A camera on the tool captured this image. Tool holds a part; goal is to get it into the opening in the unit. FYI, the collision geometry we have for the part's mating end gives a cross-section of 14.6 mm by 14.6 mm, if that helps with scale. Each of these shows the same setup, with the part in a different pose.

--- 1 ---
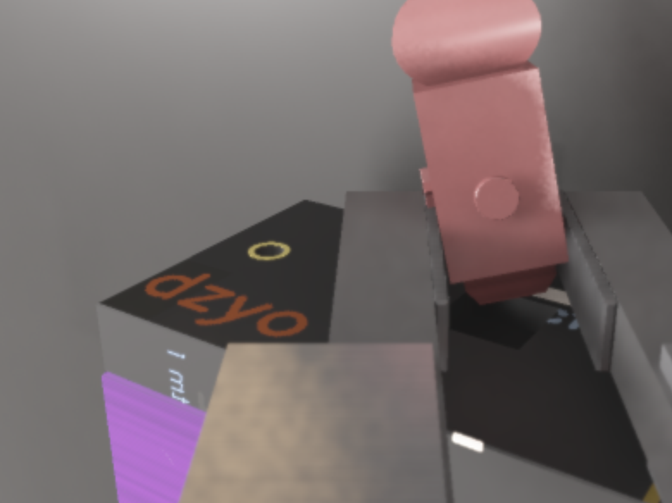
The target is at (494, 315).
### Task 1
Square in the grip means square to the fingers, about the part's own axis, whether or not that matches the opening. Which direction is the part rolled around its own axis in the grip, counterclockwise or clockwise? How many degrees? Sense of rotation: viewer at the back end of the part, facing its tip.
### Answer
Clockwise, 1°

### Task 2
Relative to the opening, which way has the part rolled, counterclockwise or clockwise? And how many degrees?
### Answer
Counterclockwise, 33°

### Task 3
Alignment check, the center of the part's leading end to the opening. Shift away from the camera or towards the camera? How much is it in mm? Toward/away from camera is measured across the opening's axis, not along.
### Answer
Towards, 4 mm

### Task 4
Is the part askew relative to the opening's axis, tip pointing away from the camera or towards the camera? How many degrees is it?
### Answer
Towards, 6°
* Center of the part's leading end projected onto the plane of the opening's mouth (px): (508, 304)
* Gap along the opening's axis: 3 mm

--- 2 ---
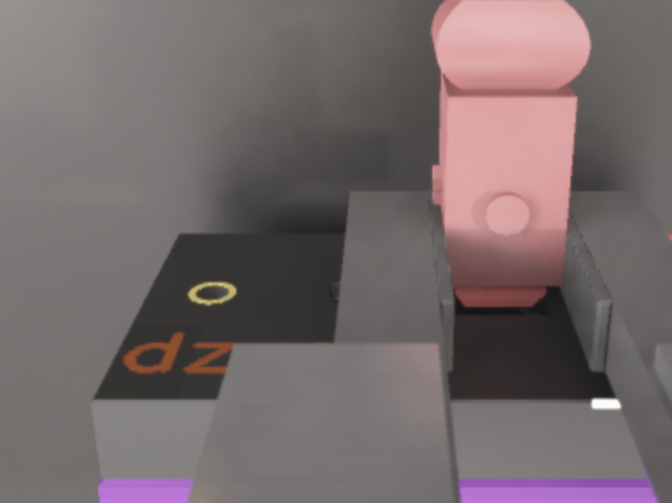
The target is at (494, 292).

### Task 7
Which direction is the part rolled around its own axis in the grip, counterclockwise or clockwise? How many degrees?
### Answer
0°

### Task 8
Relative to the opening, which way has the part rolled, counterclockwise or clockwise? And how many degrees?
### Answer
0°

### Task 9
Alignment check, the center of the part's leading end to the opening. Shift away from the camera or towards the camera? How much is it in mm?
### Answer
0 mm

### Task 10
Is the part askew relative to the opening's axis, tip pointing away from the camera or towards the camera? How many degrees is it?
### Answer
0°
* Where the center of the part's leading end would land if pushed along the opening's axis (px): (494, 292)
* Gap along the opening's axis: 0 mm

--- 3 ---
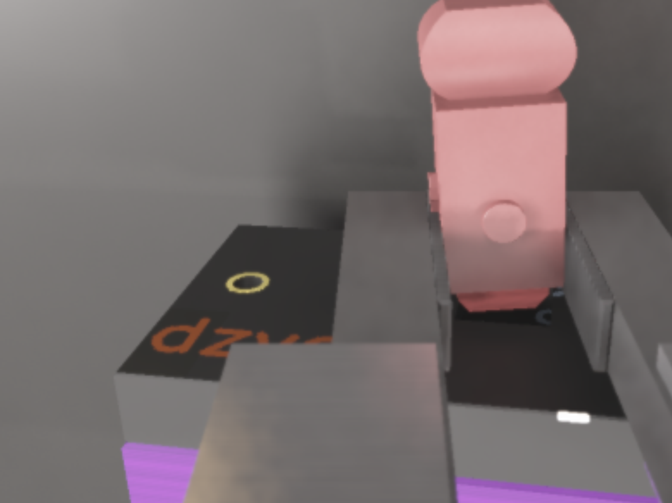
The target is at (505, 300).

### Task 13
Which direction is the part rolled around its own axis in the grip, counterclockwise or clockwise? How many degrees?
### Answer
0°

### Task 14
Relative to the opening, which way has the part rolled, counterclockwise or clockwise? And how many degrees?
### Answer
Counterclockwise, 11°

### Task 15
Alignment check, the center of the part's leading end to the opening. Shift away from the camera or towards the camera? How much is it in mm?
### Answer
Away, 5 mm

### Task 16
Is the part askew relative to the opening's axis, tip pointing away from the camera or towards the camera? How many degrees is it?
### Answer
Away, 2°
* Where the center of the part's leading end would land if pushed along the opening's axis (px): (498, 314)
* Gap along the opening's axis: 4 mm

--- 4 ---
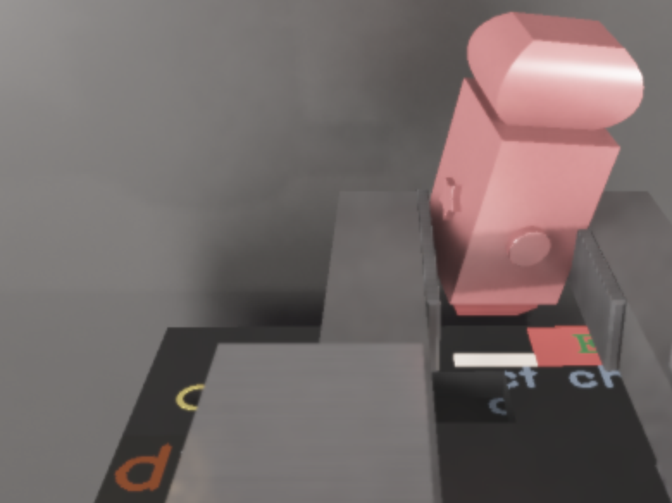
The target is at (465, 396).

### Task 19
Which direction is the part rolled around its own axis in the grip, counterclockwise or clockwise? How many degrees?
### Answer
Counterclockwise, 13°

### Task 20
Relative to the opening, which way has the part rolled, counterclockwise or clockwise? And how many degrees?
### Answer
Counterclockwise, 14°

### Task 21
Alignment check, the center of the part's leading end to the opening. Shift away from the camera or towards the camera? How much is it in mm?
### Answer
Towards, 1 mm

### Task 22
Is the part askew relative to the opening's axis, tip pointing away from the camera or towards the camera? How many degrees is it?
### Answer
Away, 11°
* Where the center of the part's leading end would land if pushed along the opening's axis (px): (473, 392)
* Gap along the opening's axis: 20 mm

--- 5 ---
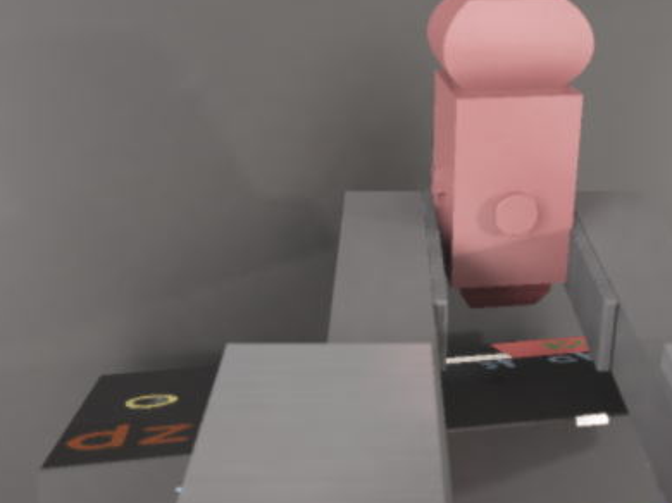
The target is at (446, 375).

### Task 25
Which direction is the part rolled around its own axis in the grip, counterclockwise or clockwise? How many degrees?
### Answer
Counterclockwise, 7°

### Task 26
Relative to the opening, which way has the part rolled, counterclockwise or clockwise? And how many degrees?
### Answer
Clockwise, 3°

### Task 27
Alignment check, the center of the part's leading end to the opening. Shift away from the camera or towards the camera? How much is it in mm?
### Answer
Towards, 4 mm

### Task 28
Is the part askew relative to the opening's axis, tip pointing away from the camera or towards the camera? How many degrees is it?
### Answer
Away, 20°
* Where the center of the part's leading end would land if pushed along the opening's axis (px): (498, 369)
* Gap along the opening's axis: 13 mm

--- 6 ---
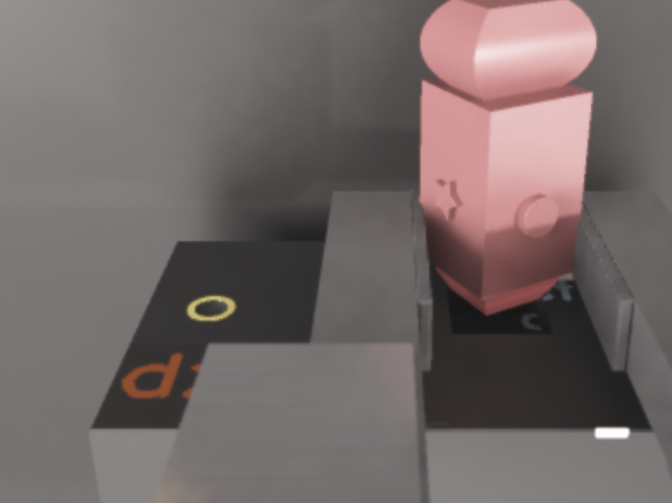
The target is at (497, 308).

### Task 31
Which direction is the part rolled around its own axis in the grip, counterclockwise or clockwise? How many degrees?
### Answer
Counterclockwise, 30°

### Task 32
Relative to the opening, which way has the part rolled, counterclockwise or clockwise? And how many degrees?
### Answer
Counterclockwise, 30°

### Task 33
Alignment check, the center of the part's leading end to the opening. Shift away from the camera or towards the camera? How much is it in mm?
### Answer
Towards, 3 mm

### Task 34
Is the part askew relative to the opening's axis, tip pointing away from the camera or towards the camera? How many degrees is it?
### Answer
0°
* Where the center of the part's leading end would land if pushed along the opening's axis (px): (493, 298)
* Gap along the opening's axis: 1 mm
